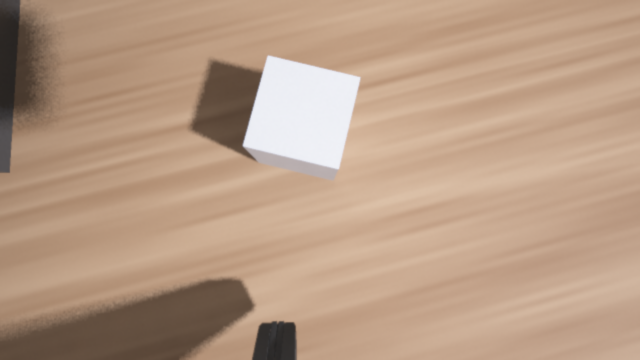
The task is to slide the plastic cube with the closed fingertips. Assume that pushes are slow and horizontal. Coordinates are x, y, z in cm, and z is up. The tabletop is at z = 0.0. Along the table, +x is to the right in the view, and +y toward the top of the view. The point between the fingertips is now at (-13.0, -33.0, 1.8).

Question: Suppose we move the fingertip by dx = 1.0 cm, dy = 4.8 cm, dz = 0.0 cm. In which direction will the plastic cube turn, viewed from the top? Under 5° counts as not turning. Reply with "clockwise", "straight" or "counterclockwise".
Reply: counterclockwise
